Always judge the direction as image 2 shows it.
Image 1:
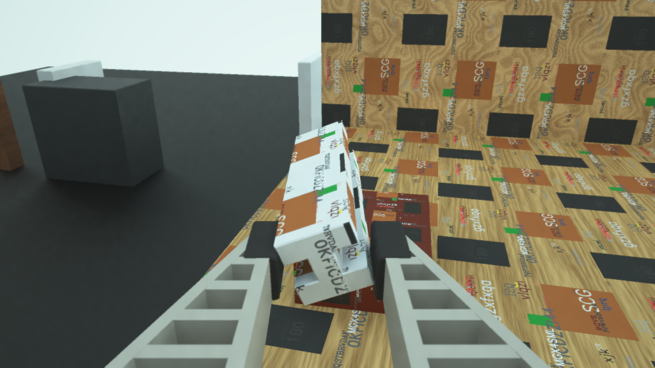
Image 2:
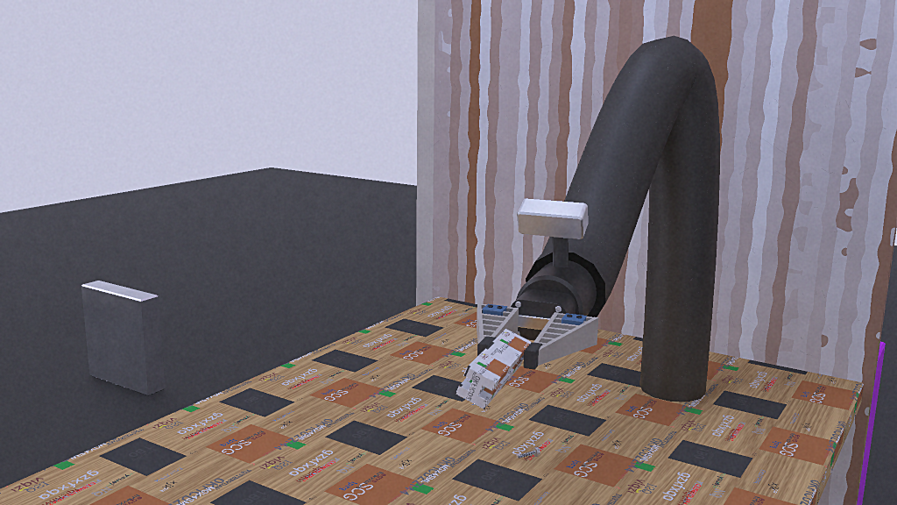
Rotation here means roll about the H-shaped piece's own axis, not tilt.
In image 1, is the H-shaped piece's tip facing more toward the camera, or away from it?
Away
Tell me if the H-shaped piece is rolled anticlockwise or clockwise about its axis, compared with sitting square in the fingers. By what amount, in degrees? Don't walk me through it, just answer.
Clockwise, 21°
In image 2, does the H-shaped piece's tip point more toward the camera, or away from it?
Toward
